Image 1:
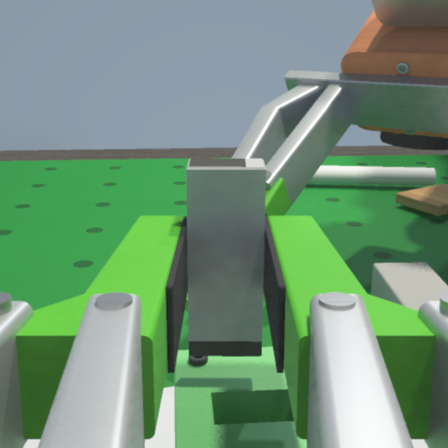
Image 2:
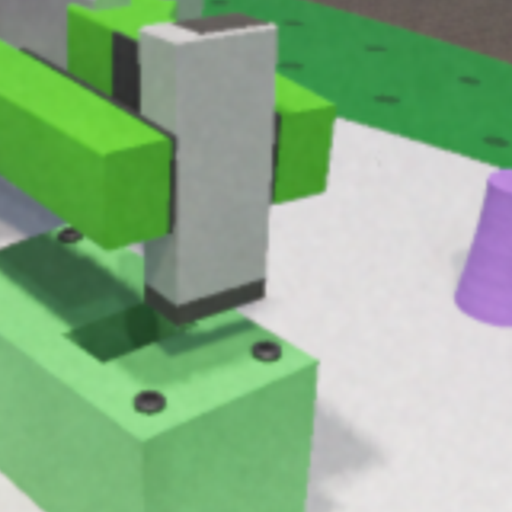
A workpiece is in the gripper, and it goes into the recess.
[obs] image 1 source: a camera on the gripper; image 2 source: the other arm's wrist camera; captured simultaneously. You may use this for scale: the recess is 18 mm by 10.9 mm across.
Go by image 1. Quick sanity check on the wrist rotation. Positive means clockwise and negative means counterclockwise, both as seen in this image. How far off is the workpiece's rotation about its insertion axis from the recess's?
5°
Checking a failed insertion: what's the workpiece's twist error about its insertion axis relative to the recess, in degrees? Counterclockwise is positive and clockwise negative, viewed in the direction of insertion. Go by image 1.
-5°
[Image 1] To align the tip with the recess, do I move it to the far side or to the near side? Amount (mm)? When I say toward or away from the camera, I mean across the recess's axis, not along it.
10.2 mm to the near side
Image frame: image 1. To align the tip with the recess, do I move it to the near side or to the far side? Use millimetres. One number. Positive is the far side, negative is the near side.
-10.2
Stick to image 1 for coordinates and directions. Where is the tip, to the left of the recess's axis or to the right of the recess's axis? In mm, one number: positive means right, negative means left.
-6.7
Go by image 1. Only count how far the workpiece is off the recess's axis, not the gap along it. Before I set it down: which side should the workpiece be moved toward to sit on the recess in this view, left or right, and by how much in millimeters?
Right, 6.7 millimeters
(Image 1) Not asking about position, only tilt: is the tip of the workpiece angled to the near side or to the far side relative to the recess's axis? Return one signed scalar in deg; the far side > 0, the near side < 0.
0
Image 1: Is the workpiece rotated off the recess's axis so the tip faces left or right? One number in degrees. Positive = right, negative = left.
0
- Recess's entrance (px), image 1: (256, 405)
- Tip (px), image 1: (225, 347)
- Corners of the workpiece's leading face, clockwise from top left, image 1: (192, 338), (257, 339), (259, 356), (190, 356)
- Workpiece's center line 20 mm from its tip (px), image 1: (225, 261)
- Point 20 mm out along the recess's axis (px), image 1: (258, 316)
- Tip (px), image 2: (205, 302)
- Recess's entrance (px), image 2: (130, 329)
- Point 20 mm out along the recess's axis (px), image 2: (126, 208)
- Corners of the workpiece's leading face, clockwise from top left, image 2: (149, 305), (230, 280), (261, 300), (177, 327)
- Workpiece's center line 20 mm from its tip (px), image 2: (207, 174)
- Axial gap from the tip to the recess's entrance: 7.4 mm
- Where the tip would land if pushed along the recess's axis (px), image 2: (204, 346)
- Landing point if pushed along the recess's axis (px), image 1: (225, 377)
